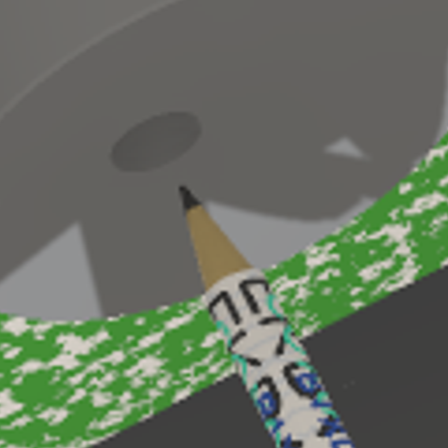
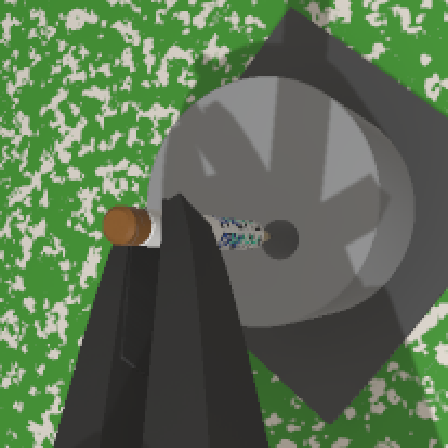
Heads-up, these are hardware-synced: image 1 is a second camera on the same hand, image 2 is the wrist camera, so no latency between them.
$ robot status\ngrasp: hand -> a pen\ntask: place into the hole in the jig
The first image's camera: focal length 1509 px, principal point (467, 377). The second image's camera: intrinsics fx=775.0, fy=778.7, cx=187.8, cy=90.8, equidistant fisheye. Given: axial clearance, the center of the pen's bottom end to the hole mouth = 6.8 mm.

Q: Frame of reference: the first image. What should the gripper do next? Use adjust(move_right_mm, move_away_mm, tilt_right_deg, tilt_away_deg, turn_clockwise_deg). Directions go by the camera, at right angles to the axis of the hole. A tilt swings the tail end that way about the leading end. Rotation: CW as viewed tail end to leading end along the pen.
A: adjust(-0.3, -0.7, 0, 0, 0)
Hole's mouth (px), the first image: (156, 142)
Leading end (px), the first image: (181, 187)
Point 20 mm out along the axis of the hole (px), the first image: (221, 271)
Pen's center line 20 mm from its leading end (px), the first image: (249, 317)
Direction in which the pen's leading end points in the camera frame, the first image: [-0.47, -0.84, 0.28]
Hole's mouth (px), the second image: (279, 239)
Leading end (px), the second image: (270, 236)
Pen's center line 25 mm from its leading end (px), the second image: (236, 234)
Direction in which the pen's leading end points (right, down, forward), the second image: [0.46, 0.19, 0.86]
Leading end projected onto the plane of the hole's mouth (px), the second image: (278, 237)
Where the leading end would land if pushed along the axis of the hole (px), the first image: (160, 144)
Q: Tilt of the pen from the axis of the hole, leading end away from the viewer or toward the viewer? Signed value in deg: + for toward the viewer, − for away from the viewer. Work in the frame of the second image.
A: 0.4
